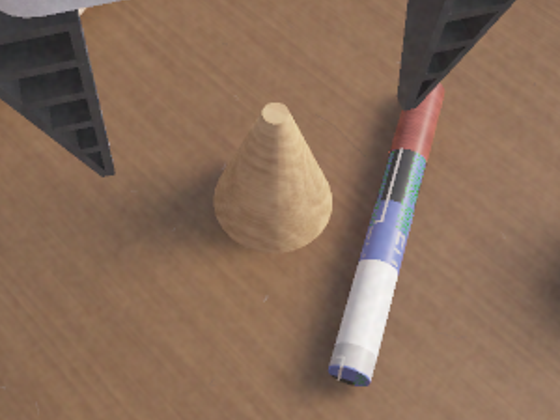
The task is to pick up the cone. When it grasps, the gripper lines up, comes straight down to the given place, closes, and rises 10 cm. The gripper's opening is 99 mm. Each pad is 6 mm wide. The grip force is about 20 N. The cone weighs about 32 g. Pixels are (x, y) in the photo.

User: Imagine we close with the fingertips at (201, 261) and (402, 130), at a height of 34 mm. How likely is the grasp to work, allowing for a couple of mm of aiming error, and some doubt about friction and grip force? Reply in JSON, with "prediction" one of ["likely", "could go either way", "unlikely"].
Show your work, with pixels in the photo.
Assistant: Way in: clear.
Between the pads: nothing. They close 3 mm to the side of it.
Answer: {"prediction": "unlikely"}
